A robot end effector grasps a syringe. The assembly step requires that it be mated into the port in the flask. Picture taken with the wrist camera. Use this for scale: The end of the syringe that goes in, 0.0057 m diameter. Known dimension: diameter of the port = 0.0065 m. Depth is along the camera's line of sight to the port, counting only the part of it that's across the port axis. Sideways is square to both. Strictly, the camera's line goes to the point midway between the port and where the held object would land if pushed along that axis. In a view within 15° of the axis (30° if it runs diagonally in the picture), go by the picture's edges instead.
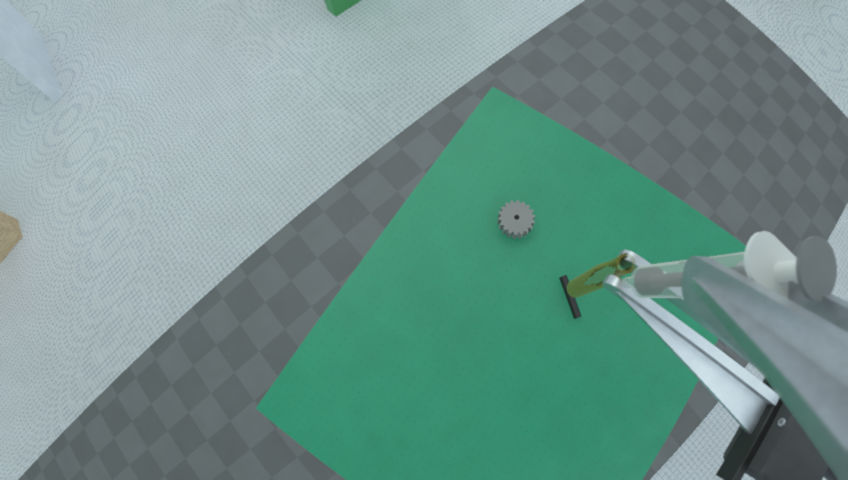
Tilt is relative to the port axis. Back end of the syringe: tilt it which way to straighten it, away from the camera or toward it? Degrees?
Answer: Toward the camera, 7.2°

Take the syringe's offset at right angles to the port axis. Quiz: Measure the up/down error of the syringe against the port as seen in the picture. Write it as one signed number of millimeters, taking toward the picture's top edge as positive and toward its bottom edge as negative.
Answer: -7.9 mm

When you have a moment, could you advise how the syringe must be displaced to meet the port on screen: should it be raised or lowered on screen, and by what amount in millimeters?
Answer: Raised, 7.9 mm

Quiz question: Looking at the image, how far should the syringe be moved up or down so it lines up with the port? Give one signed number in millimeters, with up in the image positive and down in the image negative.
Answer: +7.9 mm

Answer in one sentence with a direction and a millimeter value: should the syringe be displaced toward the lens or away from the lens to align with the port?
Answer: It should be displaced 4.7 mm away from the lens.

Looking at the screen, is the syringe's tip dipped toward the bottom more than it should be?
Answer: No

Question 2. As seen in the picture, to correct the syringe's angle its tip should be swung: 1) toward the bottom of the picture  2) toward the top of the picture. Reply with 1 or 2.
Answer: 1

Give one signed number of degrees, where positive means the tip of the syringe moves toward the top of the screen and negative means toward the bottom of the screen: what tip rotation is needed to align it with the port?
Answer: -8.2
